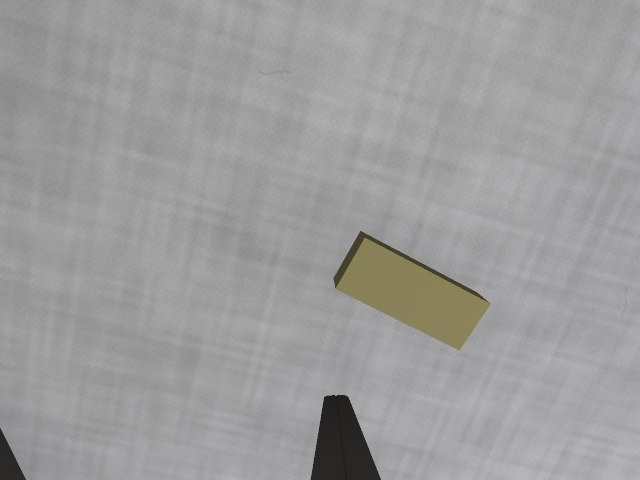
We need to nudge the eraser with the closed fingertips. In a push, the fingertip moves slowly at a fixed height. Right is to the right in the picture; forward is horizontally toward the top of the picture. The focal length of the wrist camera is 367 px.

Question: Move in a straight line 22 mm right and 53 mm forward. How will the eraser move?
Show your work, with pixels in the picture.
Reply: The push goes from (335, 401) to (396, 277).
In the picture, it goes mostly up.
The center of mass is at (409, 290).
The push's line passes left of the center of mass.
Pushing up, left of the center of mass, turns it clockwise.
Answer: It slides, and turns clockwise by about 30° (seen from above).
